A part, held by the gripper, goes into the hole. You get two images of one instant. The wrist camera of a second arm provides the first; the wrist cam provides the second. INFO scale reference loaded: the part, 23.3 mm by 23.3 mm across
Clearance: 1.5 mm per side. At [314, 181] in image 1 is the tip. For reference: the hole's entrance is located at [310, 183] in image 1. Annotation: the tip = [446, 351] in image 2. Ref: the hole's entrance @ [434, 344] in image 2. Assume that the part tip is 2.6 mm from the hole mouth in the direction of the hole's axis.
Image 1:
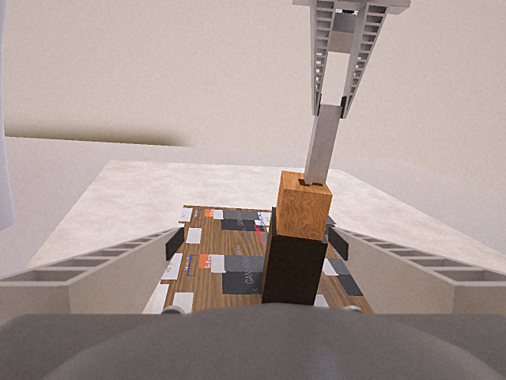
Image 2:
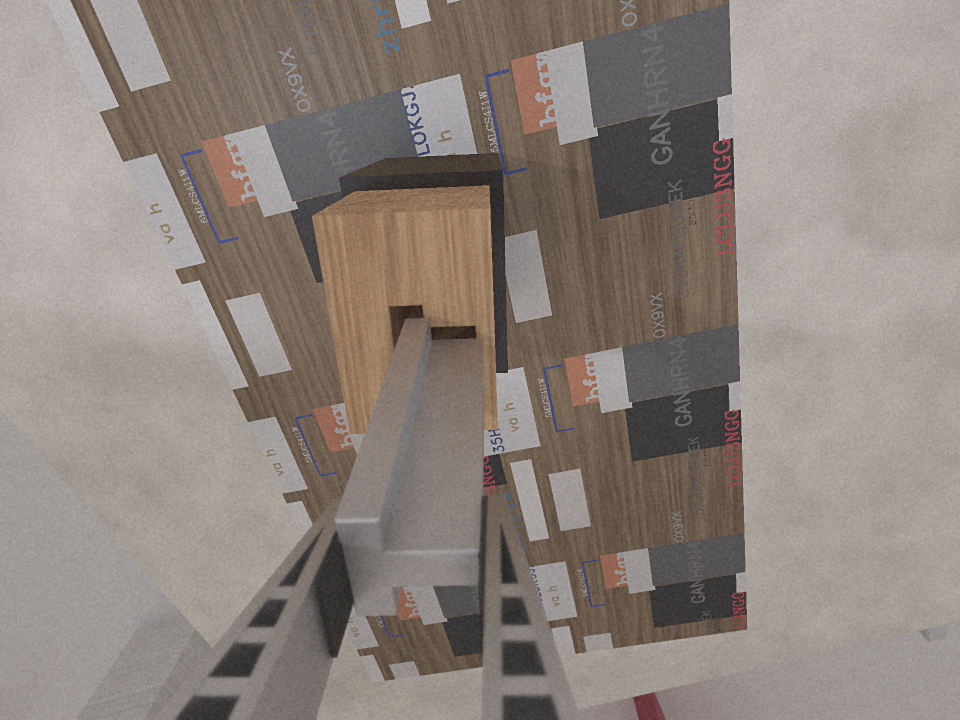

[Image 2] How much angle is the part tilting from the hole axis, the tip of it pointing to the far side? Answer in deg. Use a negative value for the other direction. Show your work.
Tip at [446, 351]
50 mm back along its center line: [432, 447]
If it were straight, that would be at [431, 440]
The difference has a component of 7.4 px to the far side
At about 3.68 px/mm, that's 7.4 / 3.68 = 2.0 mm
Its back end leans asin(2.0 / 50) = 2° that way, so its tip points to the near side
Answer: -2
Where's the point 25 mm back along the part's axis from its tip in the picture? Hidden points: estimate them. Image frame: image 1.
[318, 160]
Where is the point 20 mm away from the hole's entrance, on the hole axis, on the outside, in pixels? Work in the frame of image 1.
[313, 166]
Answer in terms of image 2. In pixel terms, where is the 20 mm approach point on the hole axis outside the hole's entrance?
[428, 372]
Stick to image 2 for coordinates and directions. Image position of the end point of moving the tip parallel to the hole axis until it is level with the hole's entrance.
[447, 348]
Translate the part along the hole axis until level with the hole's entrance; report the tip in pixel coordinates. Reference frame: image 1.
[314, 183]
